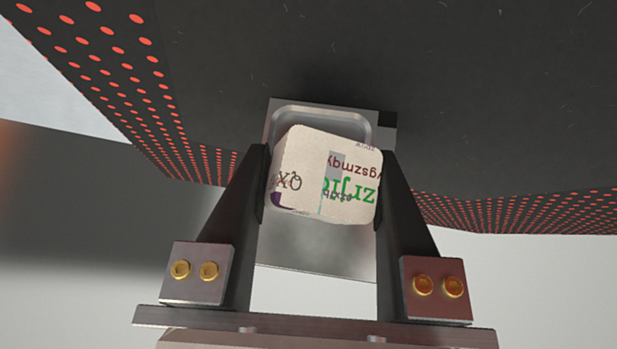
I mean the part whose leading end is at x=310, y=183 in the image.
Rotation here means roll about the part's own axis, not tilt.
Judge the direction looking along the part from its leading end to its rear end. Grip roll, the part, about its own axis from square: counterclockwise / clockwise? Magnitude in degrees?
counterclockwise, 8°
